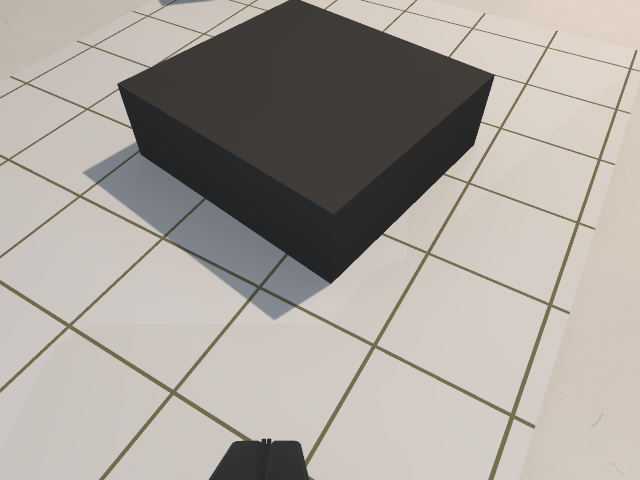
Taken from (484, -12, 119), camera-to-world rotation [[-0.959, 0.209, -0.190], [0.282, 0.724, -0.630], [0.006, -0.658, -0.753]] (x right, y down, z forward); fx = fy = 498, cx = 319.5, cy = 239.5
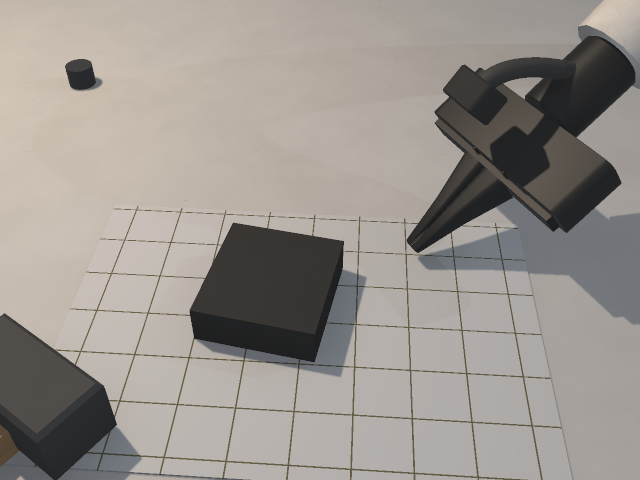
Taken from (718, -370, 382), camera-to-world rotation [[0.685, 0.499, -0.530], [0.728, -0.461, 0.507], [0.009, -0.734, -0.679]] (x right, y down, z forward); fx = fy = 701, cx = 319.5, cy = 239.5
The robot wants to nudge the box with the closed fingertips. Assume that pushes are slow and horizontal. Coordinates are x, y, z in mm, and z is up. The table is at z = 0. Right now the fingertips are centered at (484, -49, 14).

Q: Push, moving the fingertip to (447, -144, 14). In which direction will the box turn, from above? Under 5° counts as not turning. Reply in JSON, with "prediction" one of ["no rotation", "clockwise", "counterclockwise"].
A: {"prediction": "counterclockwise"}

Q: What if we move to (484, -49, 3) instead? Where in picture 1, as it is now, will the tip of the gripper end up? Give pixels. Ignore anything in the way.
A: (270, 465)

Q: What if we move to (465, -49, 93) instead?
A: (403, 95)

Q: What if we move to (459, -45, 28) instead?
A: (393, 406)
